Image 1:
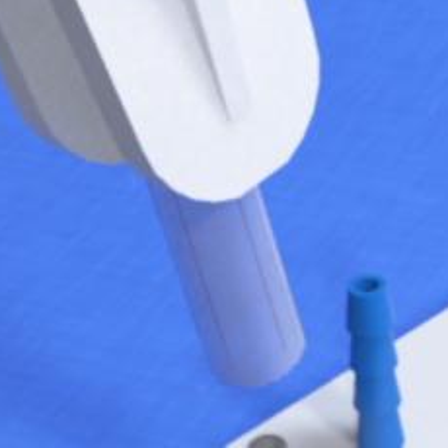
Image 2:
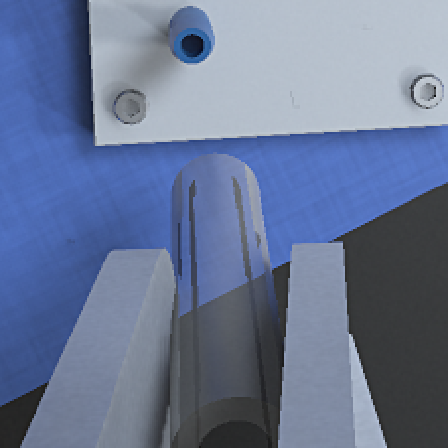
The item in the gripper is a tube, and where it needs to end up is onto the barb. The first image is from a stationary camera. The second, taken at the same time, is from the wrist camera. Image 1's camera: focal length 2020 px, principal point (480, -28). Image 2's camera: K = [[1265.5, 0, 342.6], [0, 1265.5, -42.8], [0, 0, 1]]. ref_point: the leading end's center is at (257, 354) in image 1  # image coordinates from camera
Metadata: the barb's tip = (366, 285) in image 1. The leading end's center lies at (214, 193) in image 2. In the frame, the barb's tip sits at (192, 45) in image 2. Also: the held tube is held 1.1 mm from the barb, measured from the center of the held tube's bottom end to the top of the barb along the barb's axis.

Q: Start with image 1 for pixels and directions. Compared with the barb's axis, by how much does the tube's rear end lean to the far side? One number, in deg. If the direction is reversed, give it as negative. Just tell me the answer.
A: -6

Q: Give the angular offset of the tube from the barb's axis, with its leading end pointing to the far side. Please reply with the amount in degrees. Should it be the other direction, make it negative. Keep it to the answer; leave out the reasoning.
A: 6

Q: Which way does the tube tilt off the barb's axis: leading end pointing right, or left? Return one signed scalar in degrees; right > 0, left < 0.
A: 8

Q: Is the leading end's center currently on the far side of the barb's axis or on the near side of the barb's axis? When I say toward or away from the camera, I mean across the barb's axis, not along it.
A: Near side

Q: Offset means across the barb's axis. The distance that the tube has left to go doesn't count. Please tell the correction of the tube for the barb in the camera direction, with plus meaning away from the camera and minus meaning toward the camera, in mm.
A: +13.2 mm
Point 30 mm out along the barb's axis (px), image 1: (346, 62)
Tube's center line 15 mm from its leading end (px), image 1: (224, 253)
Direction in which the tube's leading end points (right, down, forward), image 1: [0.18, 0.84, 0.52]
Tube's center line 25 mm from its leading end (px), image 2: (222, 288)
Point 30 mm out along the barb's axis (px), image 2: (196, 80)
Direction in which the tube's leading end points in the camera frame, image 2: [-0.13, -0.23, 0.97]
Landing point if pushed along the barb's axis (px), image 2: (214, 191)
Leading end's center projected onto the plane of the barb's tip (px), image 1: (258, 362)

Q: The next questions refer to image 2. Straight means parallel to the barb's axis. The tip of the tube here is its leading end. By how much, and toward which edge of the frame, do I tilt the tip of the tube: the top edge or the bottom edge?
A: 10° toward the bottom edge
